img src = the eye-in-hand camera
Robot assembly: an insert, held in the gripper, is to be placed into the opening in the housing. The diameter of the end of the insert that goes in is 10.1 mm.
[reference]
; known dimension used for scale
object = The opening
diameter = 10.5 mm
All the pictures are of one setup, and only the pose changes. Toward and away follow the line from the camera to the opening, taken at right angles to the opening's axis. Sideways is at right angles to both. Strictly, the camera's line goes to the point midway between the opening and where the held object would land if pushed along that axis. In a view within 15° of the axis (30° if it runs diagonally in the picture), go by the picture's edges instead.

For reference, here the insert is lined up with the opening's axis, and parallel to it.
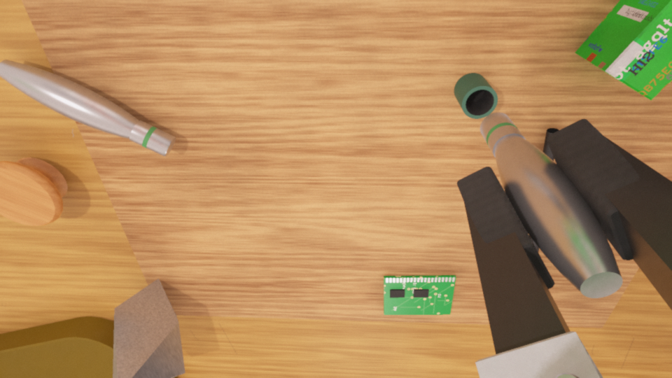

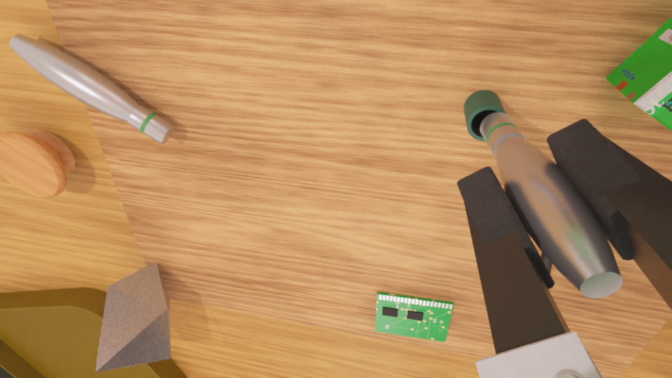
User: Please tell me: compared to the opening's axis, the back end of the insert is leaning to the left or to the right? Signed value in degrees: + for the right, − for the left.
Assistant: 8

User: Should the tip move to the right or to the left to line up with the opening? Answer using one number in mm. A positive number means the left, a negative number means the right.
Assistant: 2.2
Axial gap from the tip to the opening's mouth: 2.1 mm

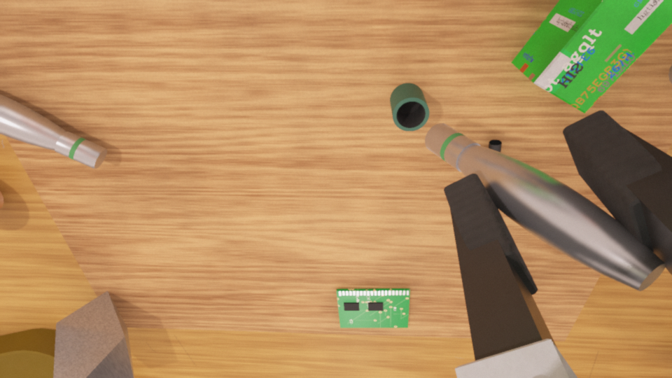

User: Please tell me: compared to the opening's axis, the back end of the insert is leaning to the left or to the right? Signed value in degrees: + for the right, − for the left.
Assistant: 27

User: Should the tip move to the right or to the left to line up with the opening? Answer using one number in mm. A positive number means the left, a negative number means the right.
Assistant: 6.1

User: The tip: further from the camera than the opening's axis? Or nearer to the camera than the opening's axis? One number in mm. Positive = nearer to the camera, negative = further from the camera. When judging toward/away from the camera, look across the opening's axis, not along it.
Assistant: -4.3
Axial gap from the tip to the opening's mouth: 13.6 mm

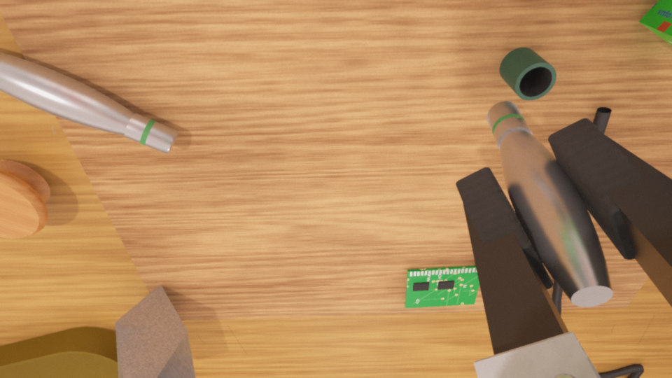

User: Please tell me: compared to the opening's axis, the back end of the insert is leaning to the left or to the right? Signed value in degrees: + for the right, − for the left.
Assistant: -6

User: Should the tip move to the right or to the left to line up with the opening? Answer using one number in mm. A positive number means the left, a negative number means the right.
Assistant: -13.8
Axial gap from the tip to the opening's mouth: 7.2 mm

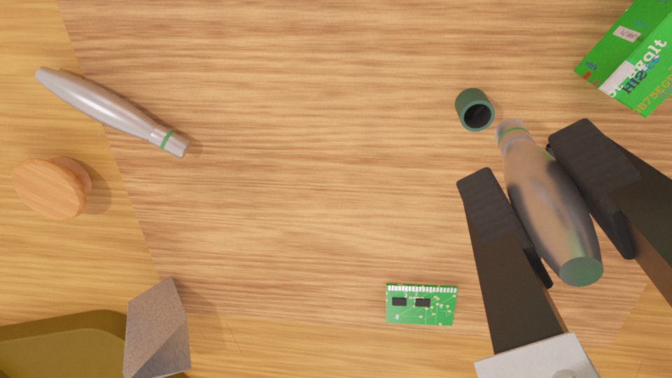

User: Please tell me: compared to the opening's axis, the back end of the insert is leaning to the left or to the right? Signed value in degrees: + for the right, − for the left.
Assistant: -2

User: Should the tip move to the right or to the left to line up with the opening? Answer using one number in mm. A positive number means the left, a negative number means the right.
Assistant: 6.8
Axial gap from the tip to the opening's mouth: 23.0 mm

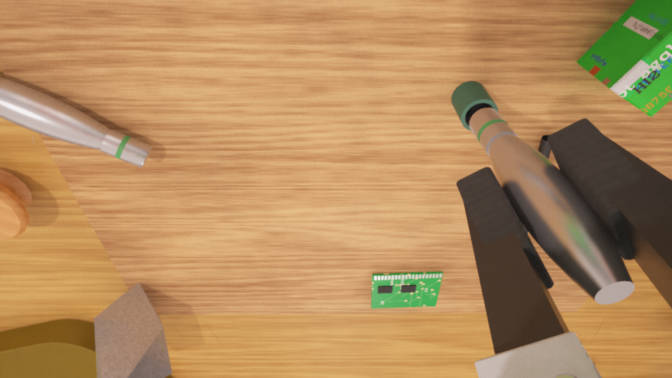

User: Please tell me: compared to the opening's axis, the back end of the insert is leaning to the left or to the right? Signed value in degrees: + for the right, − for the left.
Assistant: 3

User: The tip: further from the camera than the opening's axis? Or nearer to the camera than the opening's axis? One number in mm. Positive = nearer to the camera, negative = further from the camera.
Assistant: 5.4
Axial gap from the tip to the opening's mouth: 11.0 mm

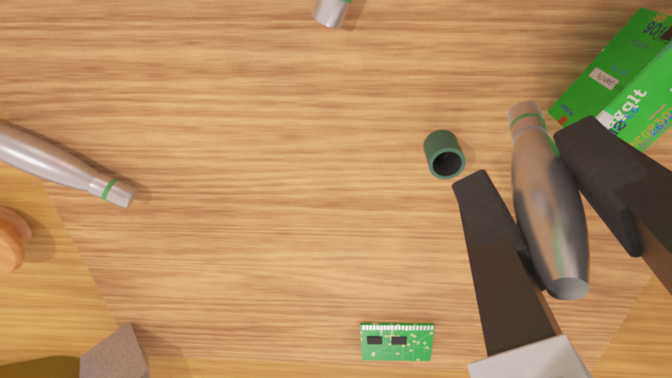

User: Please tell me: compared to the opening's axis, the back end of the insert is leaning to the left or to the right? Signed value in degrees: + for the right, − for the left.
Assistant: -12

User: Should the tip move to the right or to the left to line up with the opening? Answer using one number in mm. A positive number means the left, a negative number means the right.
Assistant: 29.7

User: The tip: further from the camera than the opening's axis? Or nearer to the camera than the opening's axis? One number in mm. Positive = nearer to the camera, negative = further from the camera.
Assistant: 3.9
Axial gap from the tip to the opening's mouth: 1.2 mm

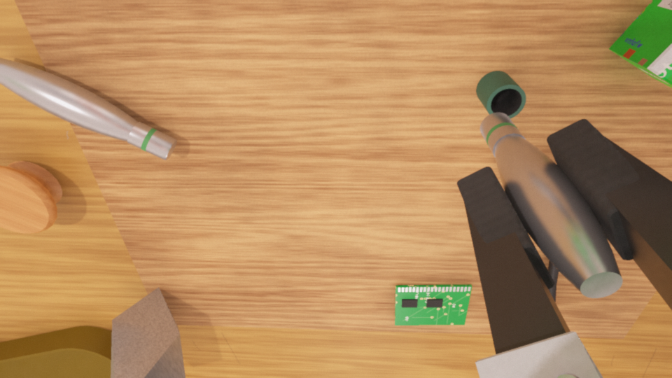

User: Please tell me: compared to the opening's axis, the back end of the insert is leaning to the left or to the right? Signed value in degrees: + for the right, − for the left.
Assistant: 0

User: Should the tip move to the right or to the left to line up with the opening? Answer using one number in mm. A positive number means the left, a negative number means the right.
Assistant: -5.8

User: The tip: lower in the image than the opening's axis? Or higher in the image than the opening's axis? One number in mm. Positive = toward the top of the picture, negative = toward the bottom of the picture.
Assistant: -4.2
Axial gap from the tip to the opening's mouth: 9.7 mm
